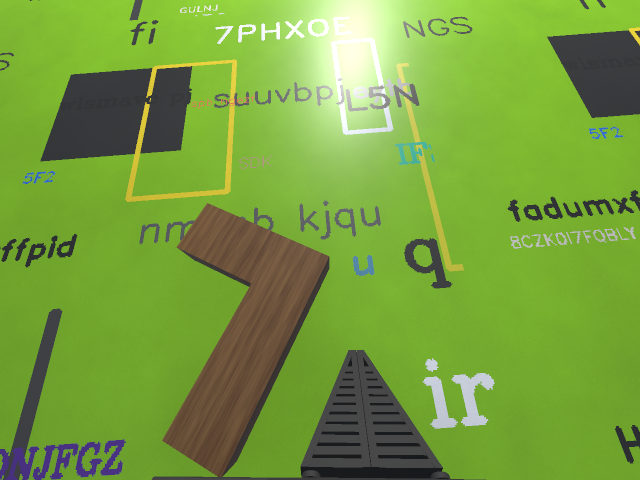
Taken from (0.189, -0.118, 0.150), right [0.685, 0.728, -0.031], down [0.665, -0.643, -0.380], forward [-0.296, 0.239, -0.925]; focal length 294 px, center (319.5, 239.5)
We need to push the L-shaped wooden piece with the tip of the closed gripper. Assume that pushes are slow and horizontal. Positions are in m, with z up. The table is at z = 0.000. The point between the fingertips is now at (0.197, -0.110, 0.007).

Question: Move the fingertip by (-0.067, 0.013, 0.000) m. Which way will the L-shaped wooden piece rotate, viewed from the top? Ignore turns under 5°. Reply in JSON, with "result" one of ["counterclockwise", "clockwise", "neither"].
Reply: {"result": "counterclockwise"}

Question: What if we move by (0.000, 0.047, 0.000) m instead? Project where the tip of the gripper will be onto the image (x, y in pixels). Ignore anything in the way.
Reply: (423, 288)
